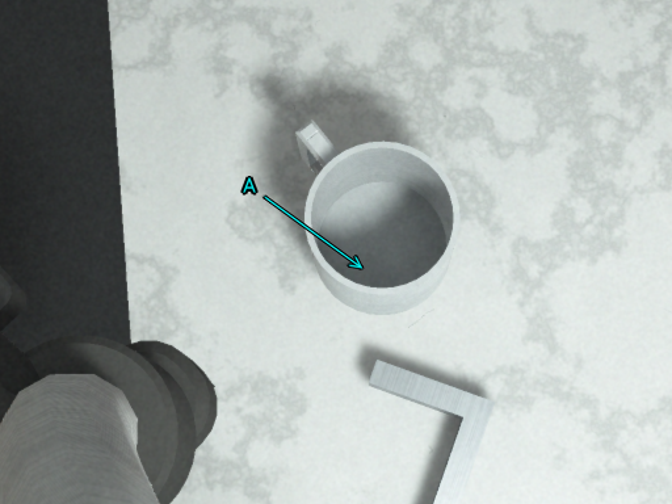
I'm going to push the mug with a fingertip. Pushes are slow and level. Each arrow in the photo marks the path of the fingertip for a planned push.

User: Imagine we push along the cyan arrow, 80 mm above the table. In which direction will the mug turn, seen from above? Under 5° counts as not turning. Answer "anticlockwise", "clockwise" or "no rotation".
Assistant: anticlockwise
